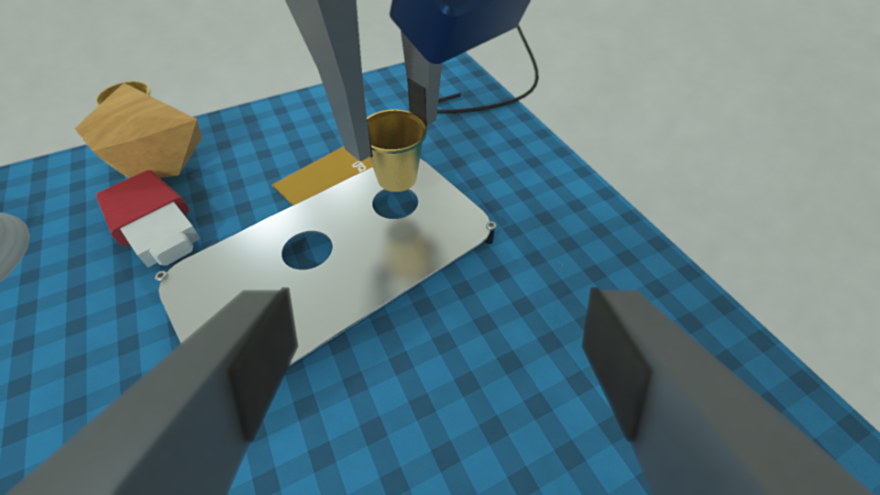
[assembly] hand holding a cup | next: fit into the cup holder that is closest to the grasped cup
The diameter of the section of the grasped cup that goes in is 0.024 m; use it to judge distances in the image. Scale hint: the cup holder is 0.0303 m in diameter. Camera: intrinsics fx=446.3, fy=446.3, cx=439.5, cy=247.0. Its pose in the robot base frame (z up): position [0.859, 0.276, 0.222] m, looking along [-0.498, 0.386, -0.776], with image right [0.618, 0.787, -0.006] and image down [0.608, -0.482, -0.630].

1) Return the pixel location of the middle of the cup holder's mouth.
[395, 202]

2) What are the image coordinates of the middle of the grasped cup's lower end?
[397, 178]

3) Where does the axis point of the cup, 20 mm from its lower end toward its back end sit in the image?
[394, 151]

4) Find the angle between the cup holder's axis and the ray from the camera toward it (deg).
45

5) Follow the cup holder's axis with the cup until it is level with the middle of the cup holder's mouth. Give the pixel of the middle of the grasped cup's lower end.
[400, 206]

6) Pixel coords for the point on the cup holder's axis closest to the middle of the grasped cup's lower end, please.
[391, 173]

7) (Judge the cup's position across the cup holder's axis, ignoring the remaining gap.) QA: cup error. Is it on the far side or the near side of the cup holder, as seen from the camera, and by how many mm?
Near side, 4.2 mm

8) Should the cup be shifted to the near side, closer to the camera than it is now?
No

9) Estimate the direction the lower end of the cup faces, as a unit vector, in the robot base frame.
[-0.01, -0.01, -1.00]

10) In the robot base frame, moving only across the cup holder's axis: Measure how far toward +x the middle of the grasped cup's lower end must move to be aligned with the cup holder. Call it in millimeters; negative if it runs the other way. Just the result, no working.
-5.1

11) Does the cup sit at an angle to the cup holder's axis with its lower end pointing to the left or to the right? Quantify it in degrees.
1° left

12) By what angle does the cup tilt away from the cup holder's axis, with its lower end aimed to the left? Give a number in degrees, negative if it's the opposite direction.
1

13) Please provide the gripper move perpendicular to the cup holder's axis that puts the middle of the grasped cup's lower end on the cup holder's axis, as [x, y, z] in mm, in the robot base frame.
[-5.1, -0.3, 0.0]
